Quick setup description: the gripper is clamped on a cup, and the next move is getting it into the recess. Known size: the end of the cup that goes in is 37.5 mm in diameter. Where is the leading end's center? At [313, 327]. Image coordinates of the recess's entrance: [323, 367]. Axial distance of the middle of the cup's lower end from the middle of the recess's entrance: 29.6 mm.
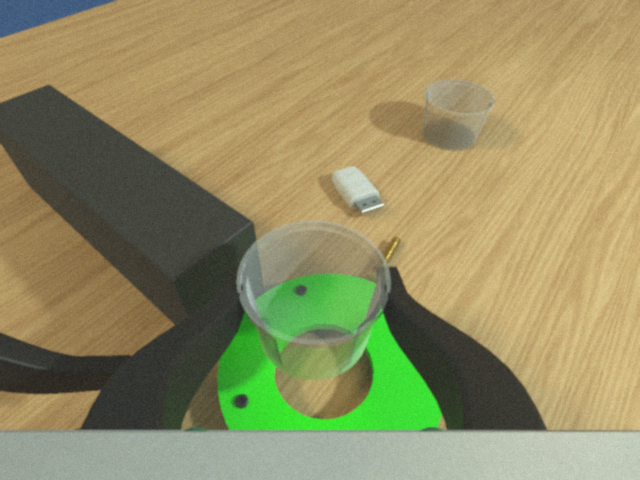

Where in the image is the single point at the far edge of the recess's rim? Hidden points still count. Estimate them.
[323, 323]

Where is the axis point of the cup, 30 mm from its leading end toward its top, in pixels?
[313, 274]

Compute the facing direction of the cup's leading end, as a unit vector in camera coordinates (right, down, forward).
[0.00, 0.68, 0.74]

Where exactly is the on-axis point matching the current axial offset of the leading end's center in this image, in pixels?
[324, 330]

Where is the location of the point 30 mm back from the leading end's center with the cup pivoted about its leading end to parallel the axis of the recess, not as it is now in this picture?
[313, 275]

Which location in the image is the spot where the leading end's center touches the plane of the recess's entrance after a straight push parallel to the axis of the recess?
[314, 365]
